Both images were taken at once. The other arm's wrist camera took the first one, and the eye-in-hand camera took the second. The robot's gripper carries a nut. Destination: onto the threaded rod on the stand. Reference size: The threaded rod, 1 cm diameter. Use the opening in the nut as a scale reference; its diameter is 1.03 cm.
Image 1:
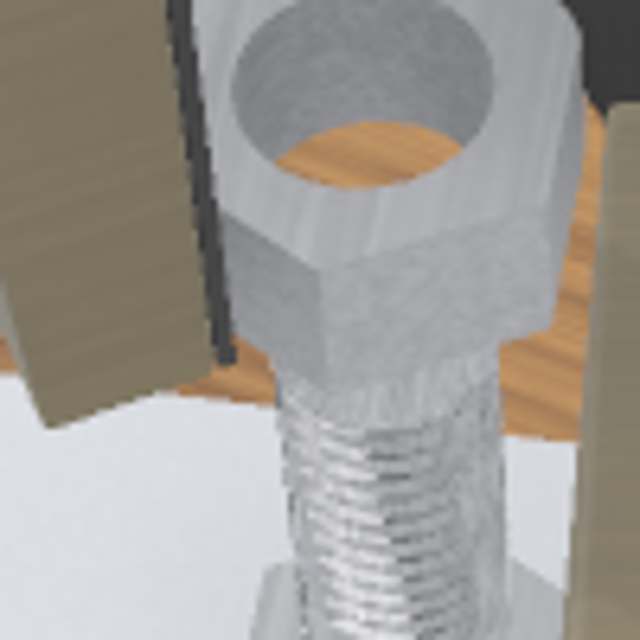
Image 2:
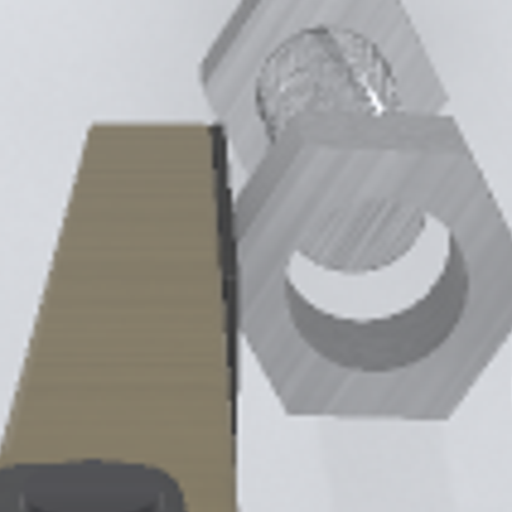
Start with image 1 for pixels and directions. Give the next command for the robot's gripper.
It's lined up and straight, so slide it straight on.
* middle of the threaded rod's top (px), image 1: [383, 332]
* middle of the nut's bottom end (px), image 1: [374, 219]
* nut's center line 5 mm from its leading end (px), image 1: [367, 141]
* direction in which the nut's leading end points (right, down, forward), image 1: [0.02, 0.60, 0.80]
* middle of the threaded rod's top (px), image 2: [354, 202]
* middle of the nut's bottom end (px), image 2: [364, 239]
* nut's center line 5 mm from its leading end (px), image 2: [371, 266]
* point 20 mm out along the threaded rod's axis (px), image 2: [383, 310]
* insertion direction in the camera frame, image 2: [0.00, -0.31, 0.95]
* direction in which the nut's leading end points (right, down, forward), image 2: [0.00, -0.31, 0.95]
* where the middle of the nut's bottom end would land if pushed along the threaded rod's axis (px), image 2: [354, 201]
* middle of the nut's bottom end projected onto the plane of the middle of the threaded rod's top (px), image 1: [383, 331]
